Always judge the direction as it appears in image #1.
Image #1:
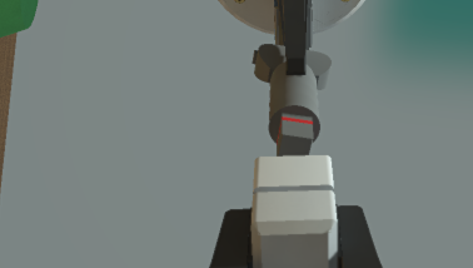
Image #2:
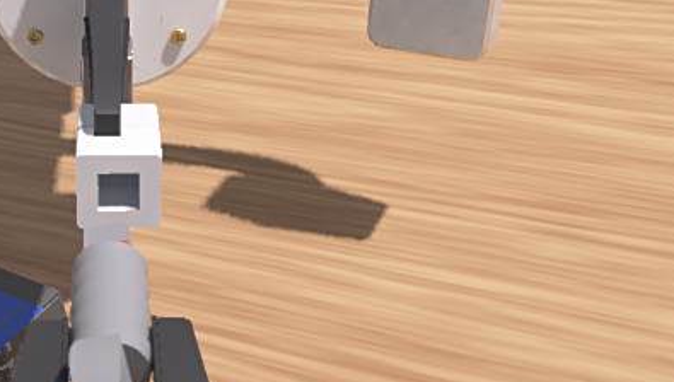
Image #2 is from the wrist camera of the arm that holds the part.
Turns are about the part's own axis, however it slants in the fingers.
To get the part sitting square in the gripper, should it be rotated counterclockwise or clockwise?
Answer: Counterclockwise
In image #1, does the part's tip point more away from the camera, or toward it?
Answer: Toward
